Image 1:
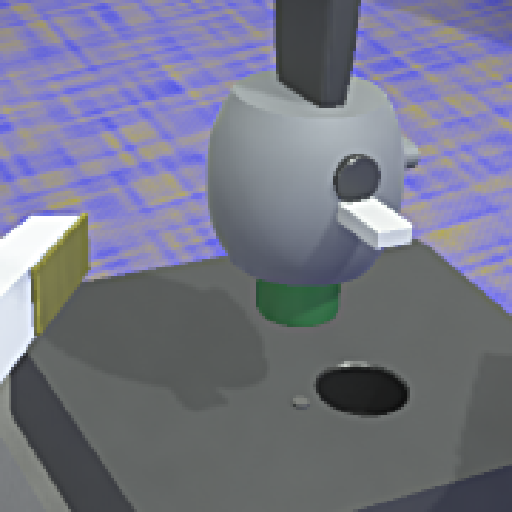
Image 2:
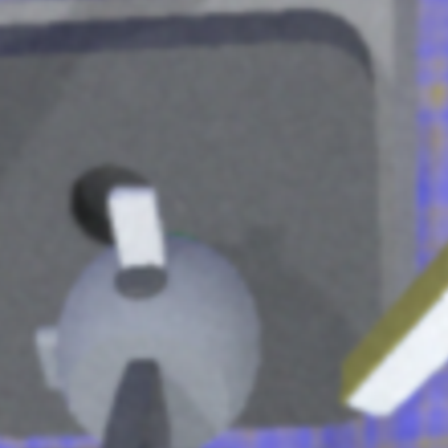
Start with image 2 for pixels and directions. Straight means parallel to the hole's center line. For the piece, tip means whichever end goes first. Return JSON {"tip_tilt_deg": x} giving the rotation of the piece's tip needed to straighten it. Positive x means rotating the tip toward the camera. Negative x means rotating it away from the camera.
{"tip_tilt_deg": -4}
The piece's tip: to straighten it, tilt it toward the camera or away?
Away, by 4°.
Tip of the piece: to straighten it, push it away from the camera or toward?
Away
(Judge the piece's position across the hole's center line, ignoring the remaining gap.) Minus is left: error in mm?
9.3 mm
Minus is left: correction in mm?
-9.3 mm
